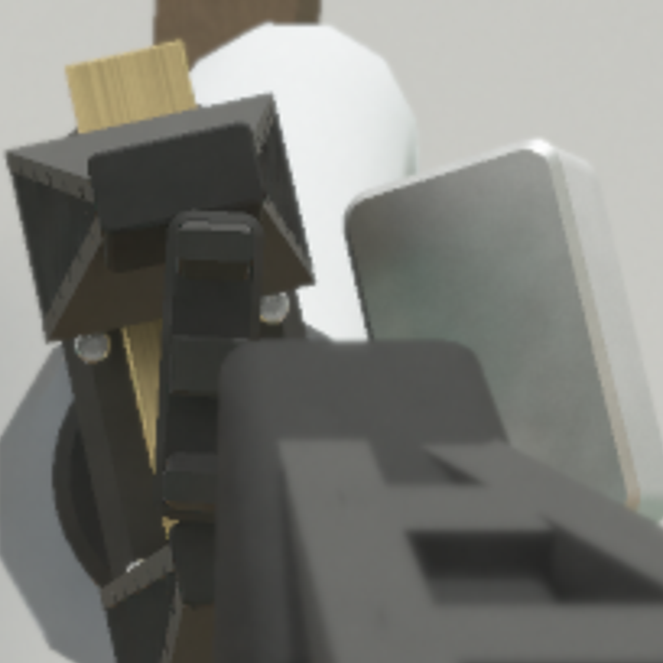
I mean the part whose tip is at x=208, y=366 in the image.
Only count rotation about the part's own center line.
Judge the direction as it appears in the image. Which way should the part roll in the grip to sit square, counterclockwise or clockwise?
counterclockwise
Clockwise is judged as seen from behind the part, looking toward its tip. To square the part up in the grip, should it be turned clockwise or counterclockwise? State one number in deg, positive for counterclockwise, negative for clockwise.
-16
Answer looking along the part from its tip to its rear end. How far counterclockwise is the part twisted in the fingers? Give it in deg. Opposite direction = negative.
-16
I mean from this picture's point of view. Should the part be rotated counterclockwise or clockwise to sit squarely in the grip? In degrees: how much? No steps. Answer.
counterclockwise, 16°
